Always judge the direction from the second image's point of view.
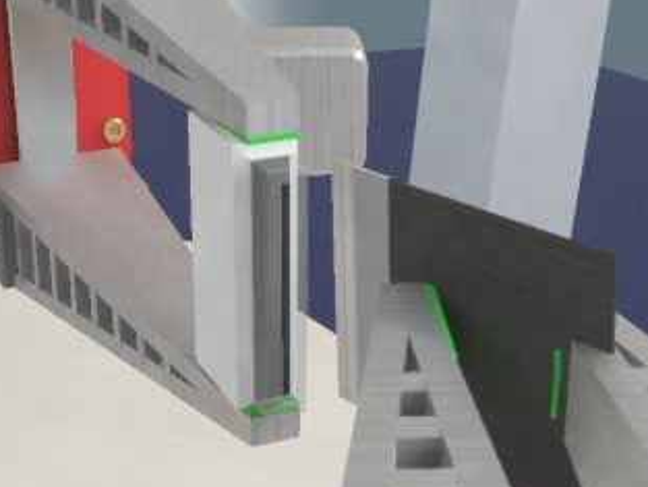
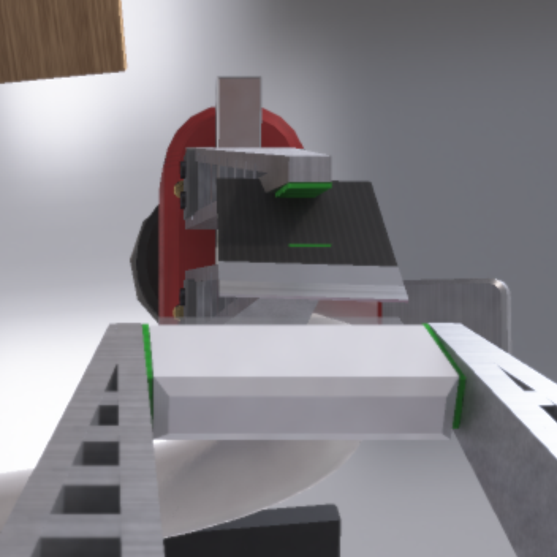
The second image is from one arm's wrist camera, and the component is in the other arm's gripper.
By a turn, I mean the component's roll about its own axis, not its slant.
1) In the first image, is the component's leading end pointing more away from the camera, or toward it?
Away
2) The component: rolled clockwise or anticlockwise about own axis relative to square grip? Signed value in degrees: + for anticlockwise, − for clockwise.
-2
